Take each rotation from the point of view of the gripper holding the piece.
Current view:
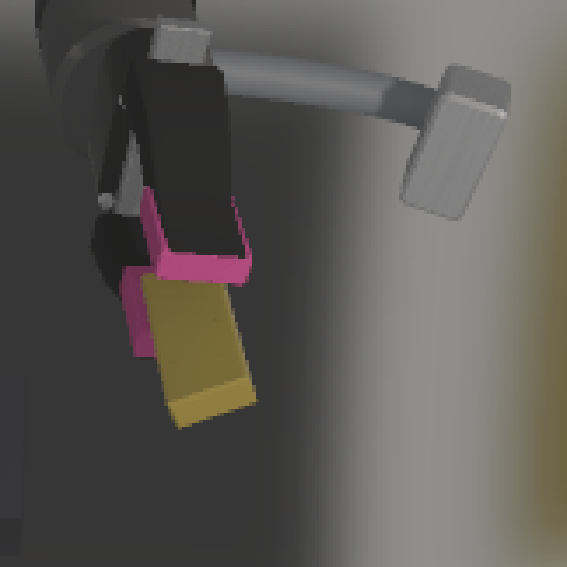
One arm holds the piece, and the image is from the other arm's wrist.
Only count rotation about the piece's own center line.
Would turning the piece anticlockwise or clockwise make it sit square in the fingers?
Anticlockwise
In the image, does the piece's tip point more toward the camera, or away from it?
Toward
